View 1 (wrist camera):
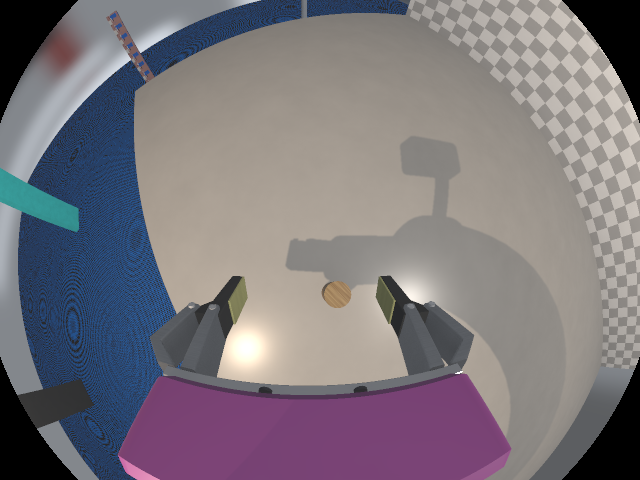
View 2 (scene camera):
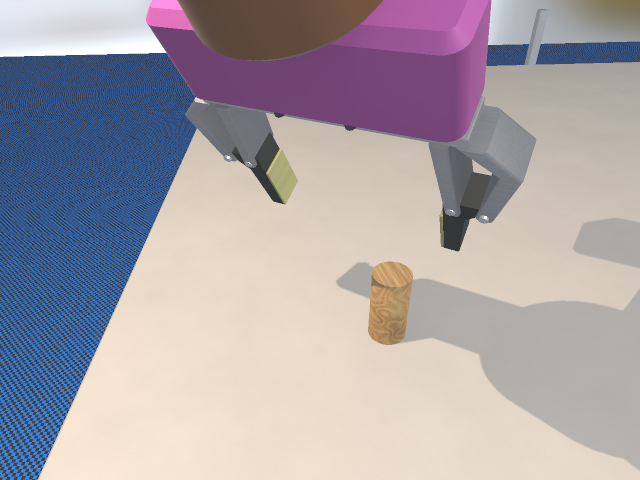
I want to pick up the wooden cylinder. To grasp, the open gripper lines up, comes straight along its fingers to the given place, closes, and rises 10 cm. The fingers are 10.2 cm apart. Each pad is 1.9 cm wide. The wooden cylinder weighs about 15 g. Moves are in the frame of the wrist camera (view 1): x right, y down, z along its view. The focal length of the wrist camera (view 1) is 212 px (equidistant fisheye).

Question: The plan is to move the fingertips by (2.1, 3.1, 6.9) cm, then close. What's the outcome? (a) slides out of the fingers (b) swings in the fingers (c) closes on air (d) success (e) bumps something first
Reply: d

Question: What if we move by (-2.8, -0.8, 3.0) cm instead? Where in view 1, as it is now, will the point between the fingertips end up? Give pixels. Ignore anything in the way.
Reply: (282, 271)

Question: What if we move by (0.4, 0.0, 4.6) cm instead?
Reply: (318, 277)

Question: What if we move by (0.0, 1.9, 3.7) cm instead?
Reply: (313, 299)

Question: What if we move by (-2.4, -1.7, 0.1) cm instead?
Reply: (279, 265)

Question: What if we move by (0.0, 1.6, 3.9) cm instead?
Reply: (313, 295)

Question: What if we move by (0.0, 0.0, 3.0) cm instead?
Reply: (312, 281)

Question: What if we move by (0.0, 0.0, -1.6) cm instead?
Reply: (310, 293)

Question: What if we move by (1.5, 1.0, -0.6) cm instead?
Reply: (331, 303)
